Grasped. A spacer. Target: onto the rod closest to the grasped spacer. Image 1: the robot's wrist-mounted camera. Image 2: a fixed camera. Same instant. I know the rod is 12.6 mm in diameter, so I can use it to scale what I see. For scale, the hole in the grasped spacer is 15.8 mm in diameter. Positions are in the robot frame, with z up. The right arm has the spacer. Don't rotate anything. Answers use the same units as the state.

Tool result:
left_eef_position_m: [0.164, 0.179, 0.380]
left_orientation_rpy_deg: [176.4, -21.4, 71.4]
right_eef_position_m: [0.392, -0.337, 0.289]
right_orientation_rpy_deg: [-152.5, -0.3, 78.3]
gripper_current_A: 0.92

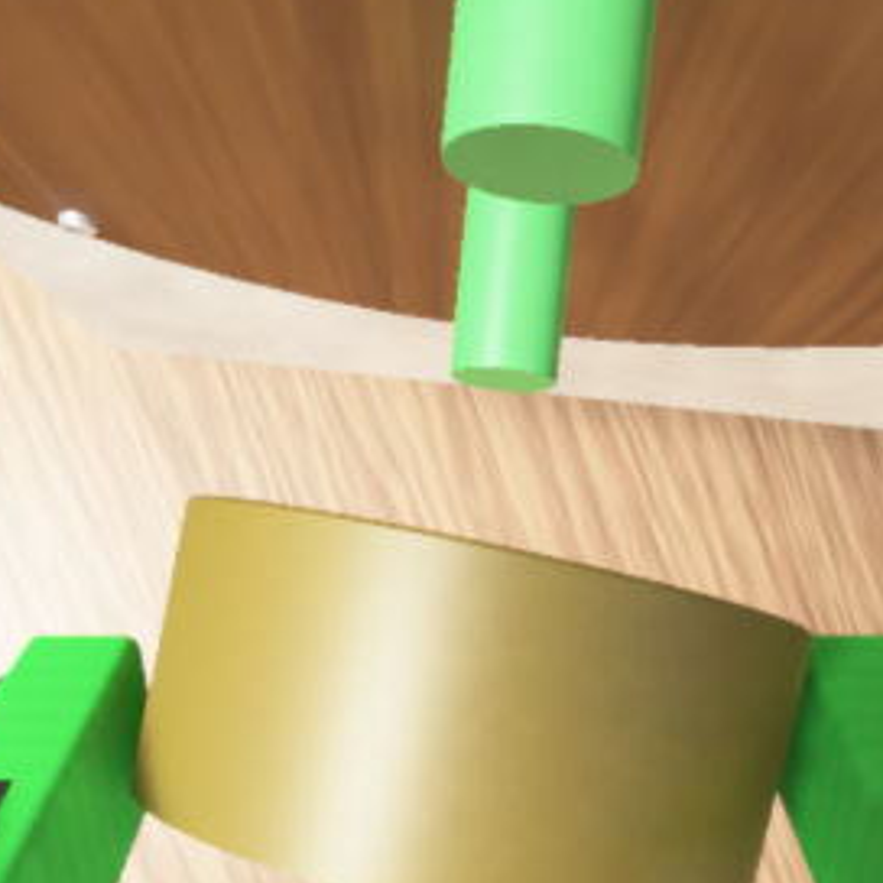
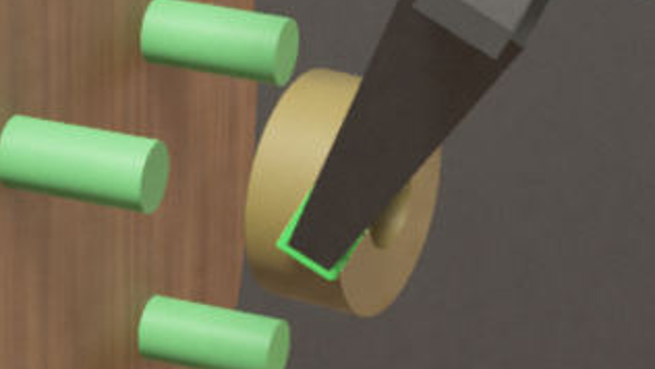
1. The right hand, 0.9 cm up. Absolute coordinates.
[0.392, -0.337, 0.298]
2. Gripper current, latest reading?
0.92 A
